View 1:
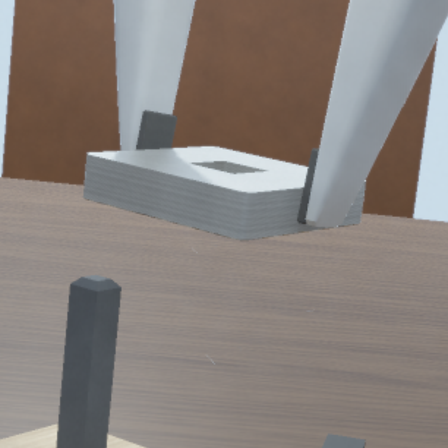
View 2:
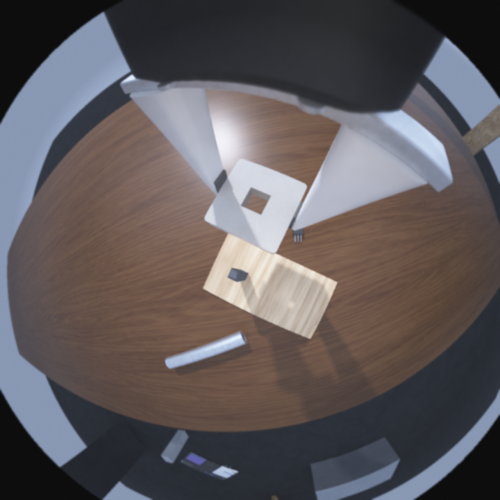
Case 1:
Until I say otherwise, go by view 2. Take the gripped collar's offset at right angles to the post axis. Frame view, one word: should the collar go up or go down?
down
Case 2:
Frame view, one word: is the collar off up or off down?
up
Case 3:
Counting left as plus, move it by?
15.3 mm
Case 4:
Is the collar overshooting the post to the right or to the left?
right
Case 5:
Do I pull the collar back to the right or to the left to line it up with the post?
left
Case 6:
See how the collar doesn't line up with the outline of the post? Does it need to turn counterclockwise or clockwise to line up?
counterclockwise
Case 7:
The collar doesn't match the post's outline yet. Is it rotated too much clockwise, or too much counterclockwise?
It's rotated too much clockwise.
